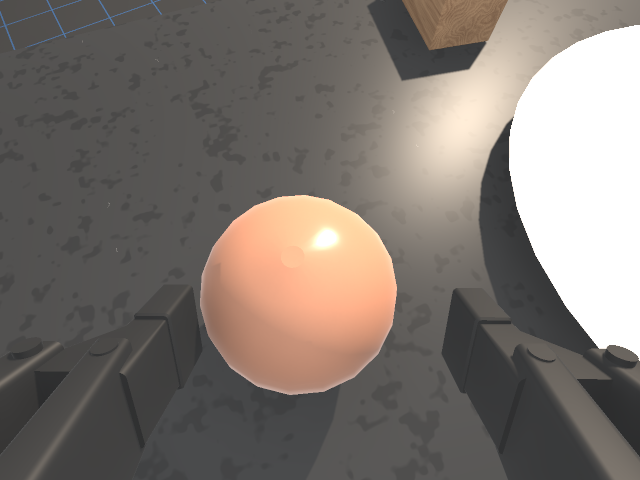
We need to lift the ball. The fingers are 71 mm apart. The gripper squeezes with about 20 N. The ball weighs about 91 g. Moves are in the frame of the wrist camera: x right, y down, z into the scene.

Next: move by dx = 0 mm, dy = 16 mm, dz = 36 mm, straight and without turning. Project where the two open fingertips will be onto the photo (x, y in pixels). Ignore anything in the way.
(233, 336) and (410, 339)

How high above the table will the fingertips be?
10 mm

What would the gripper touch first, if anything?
The ball
